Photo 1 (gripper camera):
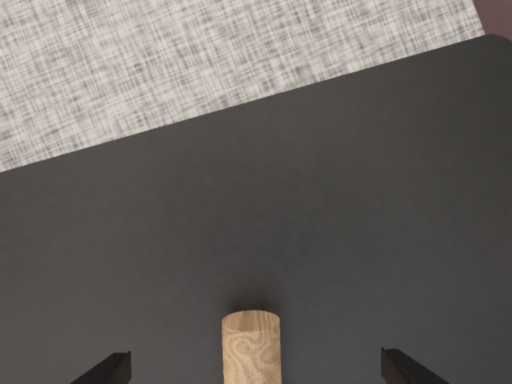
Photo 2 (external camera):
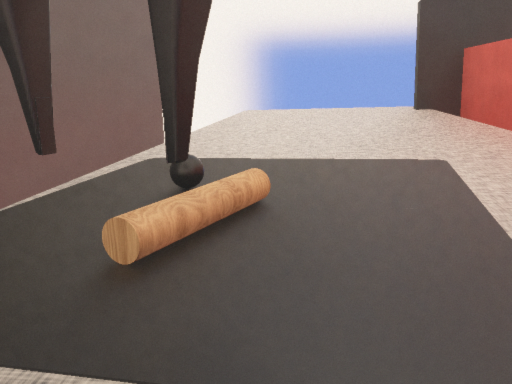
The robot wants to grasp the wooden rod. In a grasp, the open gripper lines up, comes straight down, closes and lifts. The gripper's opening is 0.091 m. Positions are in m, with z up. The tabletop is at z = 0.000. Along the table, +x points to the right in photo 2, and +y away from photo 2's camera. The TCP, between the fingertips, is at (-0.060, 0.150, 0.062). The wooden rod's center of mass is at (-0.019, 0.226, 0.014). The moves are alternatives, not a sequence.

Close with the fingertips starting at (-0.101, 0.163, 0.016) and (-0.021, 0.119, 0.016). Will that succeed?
No

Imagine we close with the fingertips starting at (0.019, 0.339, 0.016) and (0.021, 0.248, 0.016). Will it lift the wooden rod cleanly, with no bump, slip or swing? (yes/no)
no

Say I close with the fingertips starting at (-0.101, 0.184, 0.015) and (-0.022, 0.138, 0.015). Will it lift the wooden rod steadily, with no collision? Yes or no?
Yes

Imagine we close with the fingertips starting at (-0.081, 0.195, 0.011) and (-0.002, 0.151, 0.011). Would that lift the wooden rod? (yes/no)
yes

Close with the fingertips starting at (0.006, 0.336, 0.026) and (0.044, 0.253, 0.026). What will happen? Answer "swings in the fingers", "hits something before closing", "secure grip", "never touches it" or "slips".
slips
